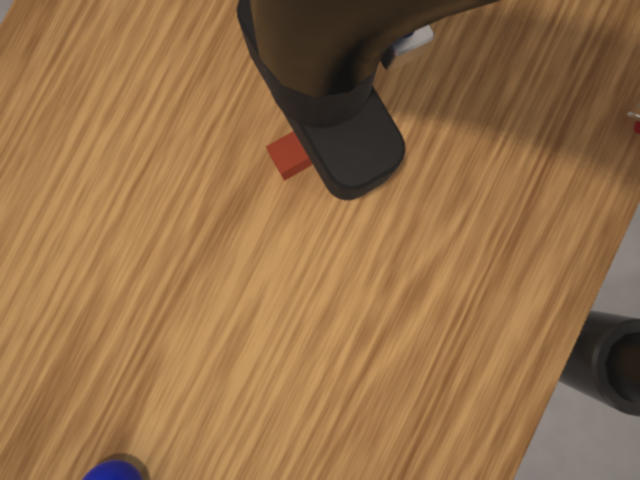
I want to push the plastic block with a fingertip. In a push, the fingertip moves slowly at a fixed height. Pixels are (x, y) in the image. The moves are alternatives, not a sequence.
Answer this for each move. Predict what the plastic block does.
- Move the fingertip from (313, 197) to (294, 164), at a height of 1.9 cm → It slides along with almost no turn.
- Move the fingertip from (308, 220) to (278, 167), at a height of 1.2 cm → It slides, and turns clockwise by about 35° (seen from above).
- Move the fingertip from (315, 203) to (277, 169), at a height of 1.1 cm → It slides, and turns clockwise by about 35° (seen from above).
